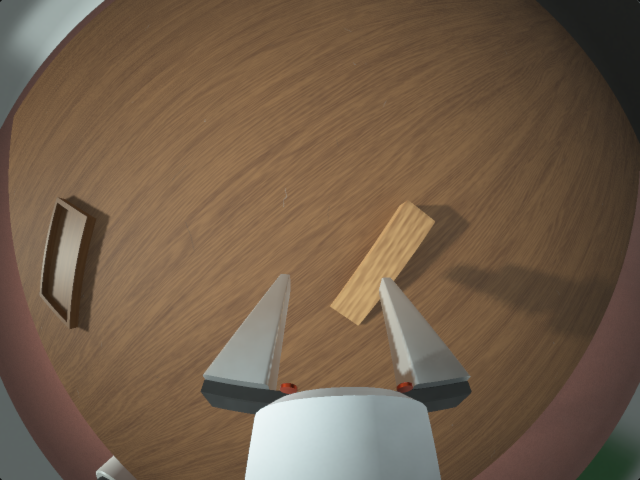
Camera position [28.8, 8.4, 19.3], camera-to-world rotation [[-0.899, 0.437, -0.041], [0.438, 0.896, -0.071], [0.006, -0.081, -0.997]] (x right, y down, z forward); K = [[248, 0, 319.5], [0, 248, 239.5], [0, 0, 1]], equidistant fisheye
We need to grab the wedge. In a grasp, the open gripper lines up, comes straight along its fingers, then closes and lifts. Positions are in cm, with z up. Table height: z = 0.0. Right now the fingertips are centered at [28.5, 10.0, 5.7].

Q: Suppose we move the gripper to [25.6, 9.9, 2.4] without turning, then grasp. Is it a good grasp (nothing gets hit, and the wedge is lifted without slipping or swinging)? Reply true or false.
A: false

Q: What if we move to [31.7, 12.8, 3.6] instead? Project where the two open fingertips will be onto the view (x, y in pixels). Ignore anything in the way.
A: [269, 337] and [345, 341]

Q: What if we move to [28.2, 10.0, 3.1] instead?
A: [298, 276] and [374, 278]
